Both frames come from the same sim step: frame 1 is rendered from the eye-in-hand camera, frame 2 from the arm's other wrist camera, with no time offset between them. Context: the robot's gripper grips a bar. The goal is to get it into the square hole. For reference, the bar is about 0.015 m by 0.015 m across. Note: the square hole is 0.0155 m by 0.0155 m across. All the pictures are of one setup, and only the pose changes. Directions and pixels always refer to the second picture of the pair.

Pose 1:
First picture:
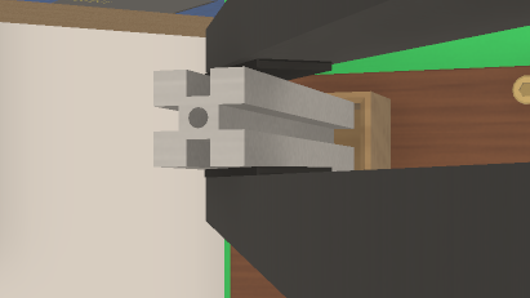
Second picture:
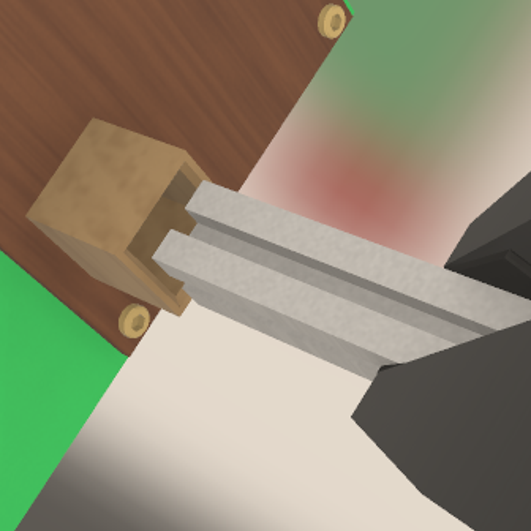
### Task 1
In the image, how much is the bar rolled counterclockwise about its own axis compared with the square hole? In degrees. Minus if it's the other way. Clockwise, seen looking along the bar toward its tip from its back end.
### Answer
0

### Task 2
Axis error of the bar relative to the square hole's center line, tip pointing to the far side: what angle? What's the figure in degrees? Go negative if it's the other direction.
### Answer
0

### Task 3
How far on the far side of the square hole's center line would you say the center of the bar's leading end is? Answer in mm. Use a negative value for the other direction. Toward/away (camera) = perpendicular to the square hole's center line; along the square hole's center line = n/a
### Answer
0

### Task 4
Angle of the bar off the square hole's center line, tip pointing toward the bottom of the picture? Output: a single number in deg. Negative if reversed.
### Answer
0

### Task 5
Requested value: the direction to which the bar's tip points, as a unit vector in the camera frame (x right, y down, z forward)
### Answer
[-0.76, -0.36, 0.55]

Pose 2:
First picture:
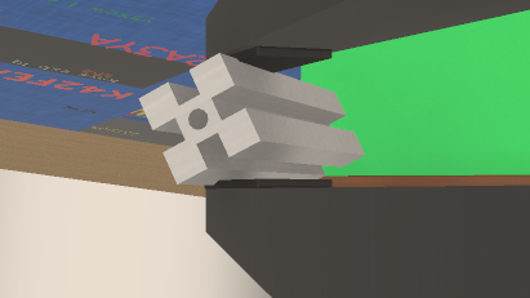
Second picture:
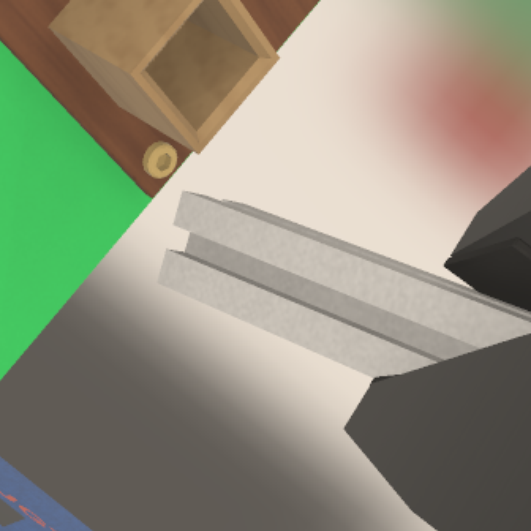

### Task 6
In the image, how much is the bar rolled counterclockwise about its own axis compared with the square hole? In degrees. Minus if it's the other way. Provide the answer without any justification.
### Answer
26

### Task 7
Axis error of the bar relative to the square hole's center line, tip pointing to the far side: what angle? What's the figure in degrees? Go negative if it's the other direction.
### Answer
-3

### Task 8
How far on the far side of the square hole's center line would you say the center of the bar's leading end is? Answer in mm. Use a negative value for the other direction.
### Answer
14

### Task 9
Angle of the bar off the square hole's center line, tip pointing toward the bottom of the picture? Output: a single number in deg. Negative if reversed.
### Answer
9

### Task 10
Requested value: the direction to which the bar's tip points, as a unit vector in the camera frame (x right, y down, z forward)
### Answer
[-0.76, -0.36, 0.55]

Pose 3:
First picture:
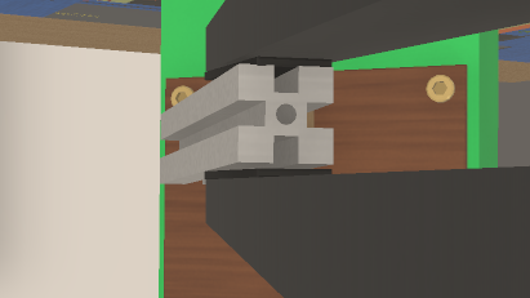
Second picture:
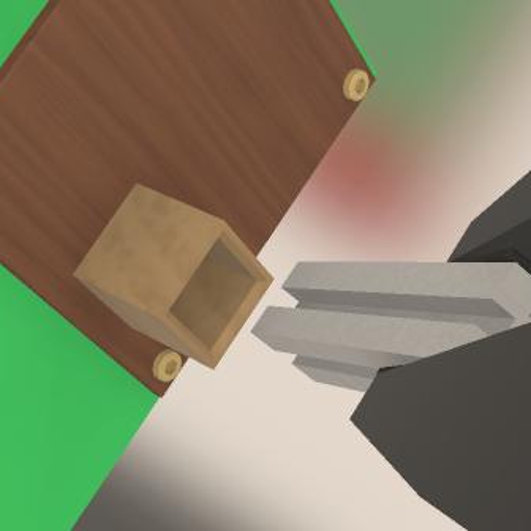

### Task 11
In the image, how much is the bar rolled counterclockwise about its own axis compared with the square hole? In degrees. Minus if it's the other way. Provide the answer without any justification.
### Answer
0

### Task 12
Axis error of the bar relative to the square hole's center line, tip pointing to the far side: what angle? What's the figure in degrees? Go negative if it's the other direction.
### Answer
33

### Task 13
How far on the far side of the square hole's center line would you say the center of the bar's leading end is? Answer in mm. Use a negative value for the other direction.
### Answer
7

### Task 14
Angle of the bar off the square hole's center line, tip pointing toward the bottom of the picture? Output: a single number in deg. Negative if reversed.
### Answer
7

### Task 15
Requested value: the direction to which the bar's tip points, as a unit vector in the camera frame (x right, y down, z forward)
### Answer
[-0.40, -0.11, 0.91]
